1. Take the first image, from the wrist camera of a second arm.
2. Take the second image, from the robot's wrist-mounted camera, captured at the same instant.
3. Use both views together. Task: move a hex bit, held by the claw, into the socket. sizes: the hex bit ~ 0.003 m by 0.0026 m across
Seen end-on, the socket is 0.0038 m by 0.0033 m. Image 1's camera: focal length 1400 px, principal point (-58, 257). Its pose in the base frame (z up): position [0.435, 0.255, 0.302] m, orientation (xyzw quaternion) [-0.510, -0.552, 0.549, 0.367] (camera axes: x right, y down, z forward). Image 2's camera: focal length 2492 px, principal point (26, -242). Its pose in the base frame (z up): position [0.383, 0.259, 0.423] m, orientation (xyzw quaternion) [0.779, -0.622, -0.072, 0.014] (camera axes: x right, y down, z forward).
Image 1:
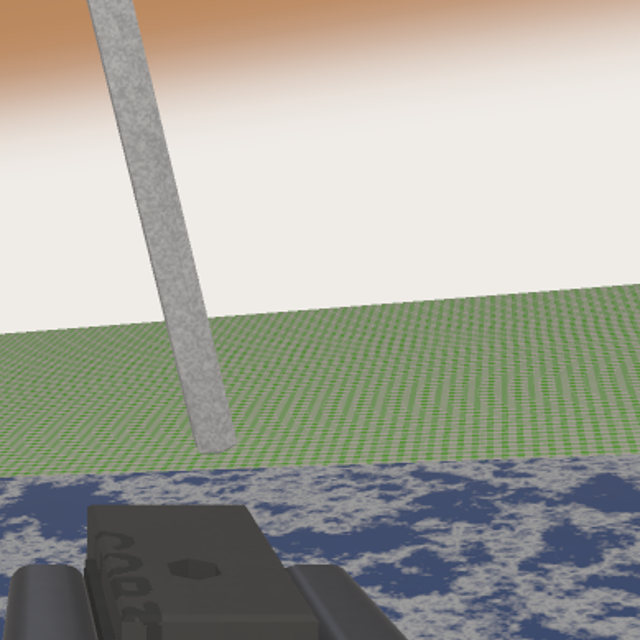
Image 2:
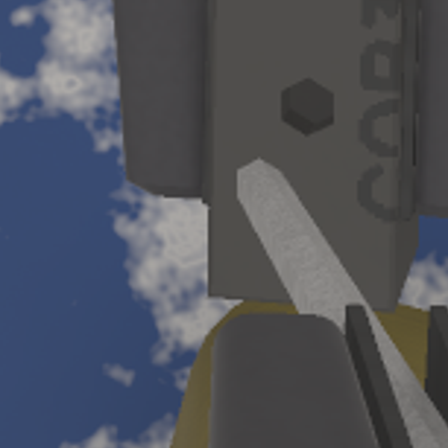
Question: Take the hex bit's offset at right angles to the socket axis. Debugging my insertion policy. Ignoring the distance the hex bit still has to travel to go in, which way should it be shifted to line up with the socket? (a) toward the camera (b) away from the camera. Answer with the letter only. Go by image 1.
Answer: a

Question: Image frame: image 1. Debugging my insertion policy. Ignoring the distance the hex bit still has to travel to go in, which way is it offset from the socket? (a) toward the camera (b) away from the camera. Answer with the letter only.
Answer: b

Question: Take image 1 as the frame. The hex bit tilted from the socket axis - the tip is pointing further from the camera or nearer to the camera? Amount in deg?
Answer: 7 deg further

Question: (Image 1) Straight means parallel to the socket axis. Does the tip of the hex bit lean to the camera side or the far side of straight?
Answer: It leans to the far side, by 7°.

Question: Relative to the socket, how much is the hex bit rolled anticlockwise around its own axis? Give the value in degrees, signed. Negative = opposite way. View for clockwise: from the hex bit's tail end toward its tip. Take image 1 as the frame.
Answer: 0

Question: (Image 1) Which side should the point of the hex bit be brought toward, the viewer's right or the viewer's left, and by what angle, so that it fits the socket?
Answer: The viewer's left, 14°

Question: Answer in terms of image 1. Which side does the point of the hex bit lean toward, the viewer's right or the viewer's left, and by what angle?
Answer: The viewer's right, 14°

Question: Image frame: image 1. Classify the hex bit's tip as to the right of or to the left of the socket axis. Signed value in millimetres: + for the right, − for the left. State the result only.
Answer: 1

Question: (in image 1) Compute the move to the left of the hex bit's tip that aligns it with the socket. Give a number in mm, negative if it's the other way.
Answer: 1
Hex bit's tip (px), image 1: (216, 446)
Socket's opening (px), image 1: (193, 569)
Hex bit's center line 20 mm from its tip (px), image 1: (149, 165)
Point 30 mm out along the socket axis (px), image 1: (207, 117)
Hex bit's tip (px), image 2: (258, 182)
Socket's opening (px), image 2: (307, 106)
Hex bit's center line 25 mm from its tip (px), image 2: (311, 273)
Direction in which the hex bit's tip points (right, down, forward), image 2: [-0.02, -0.01, 1.00]
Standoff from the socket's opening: 7 mm
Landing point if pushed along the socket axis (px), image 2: (276, 154)
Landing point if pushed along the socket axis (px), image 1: (213, 551)
